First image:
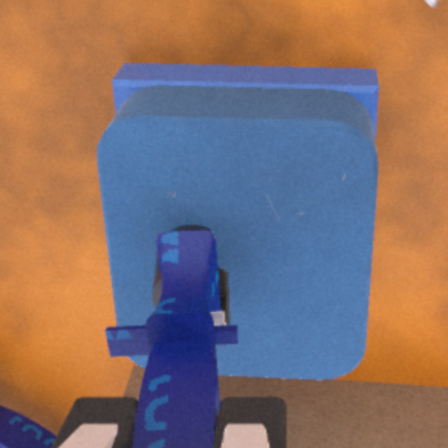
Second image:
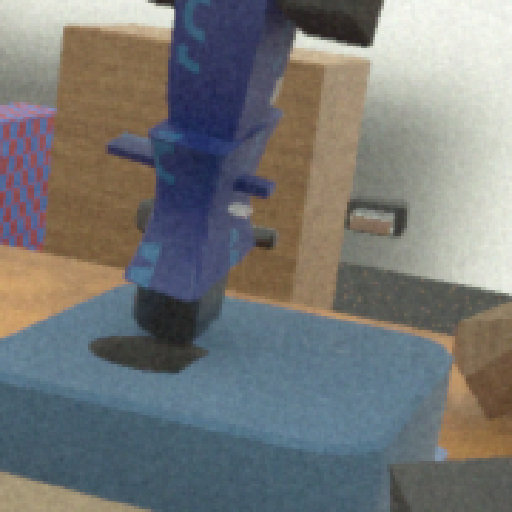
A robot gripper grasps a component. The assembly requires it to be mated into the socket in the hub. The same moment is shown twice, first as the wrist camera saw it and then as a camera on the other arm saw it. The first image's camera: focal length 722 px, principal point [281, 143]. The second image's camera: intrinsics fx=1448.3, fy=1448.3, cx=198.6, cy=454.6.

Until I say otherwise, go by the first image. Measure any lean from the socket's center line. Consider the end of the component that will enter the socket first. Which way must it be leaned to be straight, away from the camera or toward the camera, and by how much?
Away from the camera, 7°

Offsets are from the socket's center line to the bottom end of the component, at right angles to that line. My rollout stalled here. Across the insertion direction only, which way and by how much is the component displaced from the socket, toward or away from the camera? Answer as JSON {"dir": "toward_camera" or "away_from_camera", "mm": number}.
{"dir": "toward_camera", "mm": 11.0}

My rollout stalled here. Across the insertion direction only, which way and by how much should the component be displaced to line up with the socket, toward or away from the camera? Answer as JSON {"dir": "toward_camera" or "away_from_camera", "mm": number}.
{"dir": "away_from_camera", "mm": 11.0}

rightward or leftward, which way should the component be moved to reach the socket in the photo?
rightward

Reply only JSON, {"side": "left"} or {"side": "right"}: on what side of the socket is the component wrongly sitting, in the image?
{"side": "left"}

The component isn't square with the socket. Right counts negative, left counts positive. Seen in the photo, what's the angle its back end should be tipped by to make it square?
9°
